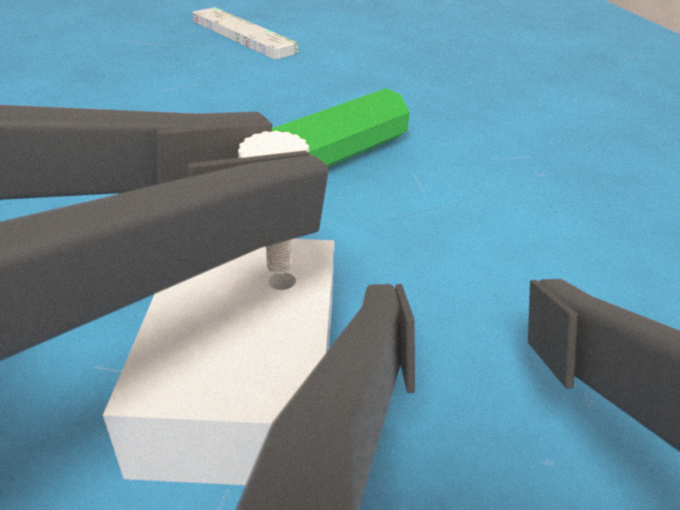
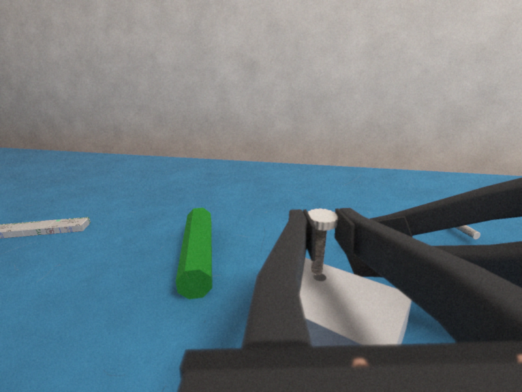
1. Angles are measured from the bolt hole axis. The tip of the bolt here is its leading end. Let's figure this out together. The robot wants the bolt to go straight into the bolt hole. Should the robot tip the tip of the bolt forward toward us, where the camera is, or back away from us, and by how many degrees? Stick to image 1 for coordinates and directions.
Forward toward us, 3 degrees.

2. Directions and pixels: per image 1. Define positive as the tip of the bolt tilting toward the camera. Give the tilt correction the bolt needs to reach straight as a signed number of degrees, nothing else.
3

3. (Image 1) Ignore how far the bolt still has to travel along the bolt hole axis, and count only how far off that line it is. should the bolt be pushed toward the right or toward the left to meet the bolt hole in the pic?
toward the right

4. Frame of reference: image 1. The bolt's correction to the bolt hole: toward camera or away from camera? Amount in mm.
Toward camera, 2.2 mm.
